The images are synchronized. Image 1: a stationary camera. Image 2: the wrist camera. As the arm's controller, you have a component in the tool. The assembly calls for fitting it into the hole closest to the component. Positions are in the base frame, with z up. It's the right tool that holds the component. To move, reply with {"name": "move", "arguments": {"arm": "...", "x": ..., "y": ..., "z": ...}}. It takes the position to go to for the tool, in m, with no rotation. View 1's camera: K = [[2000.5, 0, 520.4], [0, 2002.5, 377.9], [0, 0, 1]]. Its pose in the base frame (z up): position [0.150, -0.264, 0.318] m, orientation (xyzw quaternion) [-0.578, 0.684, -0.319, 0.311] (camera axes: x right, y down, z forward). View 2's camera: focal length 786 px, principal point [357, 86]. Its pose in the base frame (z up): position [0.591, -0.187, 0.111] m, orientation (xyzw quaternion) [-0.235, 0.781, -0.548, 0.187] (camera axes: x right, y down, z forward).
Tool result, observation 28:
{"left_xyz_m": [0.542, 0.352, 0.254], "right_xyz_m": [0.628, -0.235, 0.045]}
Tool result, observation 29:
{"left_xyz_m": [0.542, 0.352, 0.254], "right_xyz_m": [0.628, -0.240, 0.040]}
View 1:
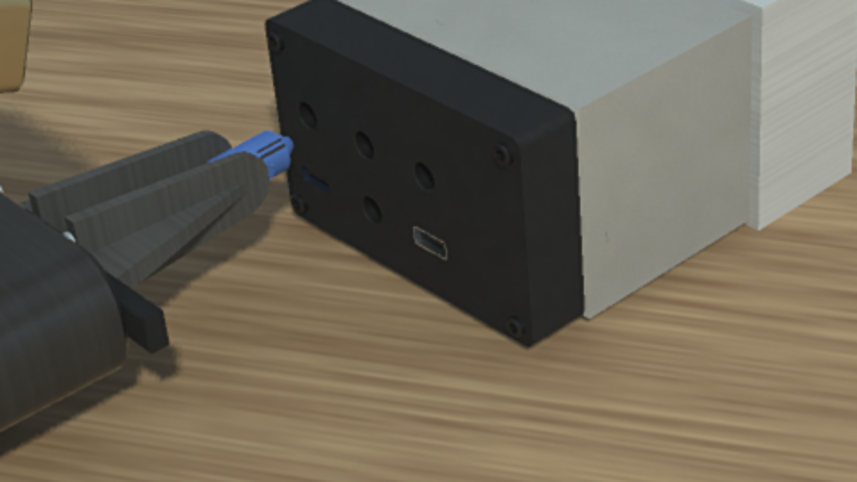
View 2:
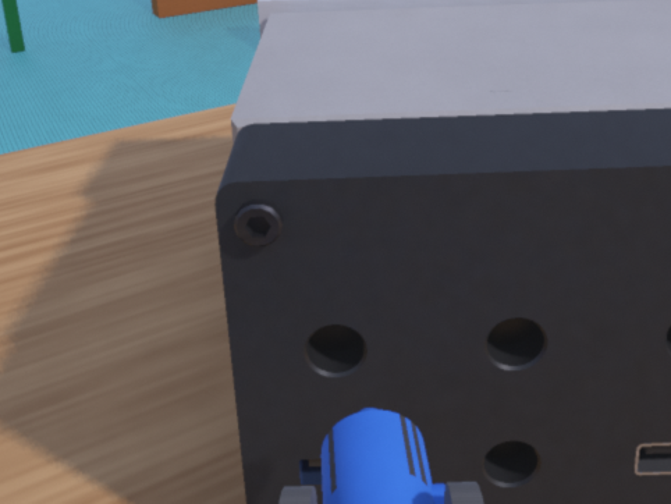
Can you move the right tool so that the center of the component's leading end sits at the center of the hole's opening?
{"name": "move", "arguments": {"arm": "right", "x": 0.637, "y": -0.246, "z": 0.043}}

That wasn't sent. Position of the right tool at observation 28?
[0.628, -0.235, 0.045]
